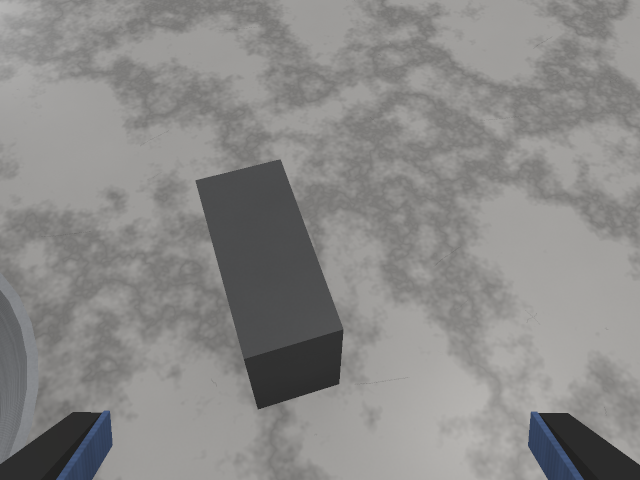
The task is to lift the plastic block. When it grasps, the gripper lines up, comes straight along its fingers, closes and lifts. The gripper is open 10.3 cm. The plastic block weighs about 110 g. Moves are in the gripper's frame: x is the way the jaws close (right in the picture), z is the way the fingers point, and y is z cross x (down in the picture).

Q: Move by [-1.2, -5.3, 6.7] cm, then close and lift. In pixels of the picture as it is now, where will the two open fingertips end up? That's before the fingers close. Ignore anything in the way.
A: [130, 178] and [439, 178]

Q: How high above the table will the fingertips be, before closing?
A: 6.9 cm

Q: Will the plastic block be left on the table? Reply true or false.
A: true

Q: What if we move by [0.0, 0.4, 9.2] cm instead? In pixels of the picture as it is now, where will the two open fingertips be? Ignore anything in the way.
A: [189, 315] and [451, 315]

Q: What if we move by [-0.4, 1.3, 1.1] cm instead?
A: [112, 449] and [497, 450]

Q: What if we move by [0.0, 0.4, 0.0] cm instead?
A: [113, 442] and [527, 443]

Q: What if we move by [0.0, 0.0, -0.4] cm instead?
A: [106, 436] and [534, 436]

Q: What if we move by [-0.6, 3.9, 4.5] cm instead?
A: [146, 464] and [457, 465]

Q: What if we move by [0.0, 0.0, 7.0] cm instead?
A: [176, 325] and [464, 326]
